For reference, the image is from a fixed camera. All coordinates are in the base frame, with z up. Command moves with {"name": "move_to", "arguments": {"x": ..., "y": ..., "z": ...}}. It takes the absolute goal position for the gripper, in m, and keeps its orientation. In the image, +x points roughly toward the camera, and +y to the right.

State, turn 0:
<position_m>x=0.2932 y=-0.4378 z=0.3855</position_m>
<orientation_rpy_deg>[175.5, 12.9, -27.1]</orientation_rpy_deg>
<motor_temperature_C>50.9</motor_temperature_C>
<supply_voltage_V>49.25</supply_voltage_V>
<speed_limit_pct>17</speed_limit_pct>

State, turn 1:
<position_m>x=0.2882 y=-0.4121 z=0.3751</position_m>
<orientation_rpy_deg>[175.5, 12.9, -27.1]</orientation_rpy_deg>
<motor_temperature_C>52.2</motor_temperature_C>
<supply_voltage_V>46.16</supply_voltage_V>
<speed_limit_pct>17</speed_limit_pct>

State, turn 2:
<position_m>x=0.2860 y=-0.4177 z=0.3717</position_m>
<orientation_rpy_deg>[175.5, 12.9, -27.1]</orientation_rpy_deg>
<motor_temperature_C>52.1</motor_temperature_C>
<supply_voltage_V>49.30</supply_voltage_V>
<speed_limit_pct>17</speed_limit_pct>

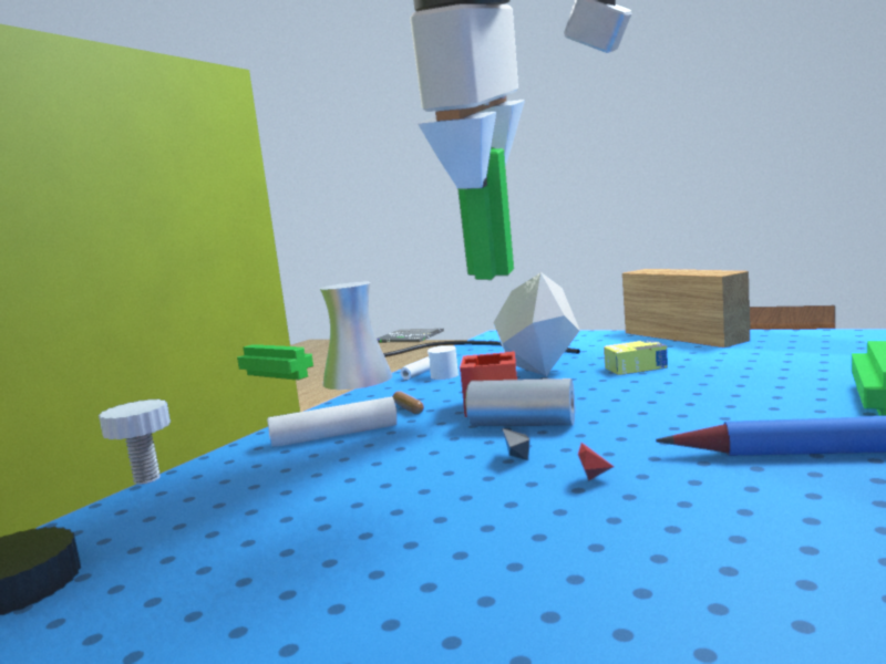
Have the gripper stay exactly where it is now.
{"name": "move_to", "arguments": {"x": 0.2860, "y": -0.4177, "z": 0.3717}}
